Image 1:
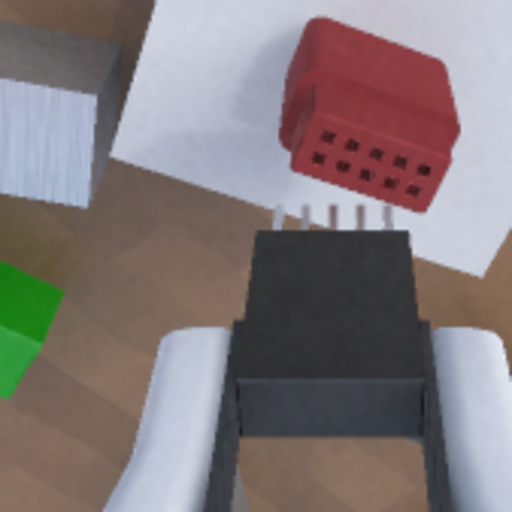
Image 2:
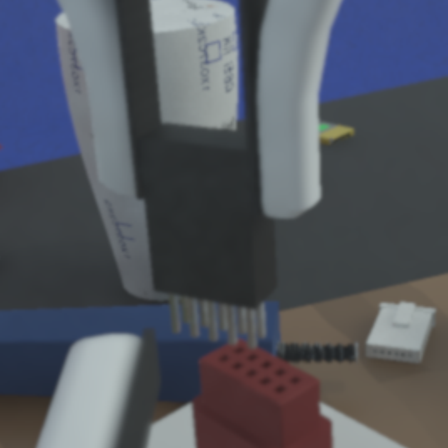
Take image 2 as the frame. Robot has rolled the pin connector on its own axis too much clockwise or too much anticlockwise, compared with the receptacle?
anticlockwise
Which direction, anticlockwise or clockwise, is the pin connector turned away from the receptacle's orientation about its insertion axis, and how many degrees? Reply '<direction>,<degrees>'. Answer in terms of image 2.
anticlockwise,21.3
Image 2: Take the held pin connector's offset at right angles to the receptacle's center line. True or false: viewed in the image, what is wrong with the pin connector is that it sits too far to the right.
False
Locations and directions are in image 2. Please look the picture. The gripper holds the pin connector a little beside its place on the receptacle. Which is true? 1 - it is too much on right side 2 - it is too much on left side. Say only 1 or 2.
2
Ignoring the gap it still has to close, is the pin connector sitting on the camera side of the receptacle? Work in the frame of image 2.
Yes
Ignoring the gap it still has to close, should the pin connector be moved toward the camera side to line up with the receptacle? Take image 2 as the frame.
No
